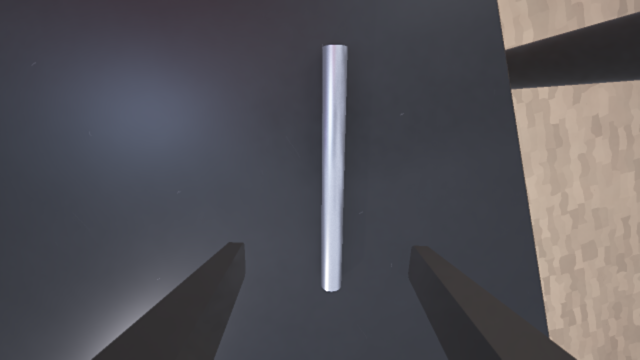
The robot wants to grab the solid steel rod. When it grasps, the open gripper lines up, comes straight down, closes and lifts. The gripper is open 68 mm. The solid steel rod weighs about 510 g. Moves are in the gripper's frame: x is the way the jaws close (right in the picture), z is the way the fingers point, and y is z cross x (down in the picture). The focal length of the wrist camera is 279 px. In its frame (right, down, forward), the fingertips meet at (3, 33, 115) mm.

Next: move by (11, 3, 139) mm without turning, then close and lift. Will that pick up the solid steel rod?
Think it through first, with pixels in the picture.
Open fingertips: (294, 178) and (370, 179)
Their height above the table: 7 mm
Way in: clear.
The fingers overlap it by 12 mm from their tips.
Width at the pads: 19 mm
Once gripped, the pads press on it head-on.
Weight: about 510 g
Center of mass: (332, 179), 0 mm horizontally from the middle of where it's gripped
The pads can hold that.
Answer: Yes

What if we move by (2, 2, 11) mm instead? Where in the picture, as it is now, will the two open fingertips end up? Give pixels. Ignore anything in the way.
(255, 247) and (405, 250)

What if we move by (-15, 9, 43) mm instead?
(236, 230) and (356, 232)

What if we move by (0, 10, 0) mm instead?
(245, 278) and (406, 281)

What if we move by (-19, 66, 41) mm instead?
(234, 317) and (345, 319)
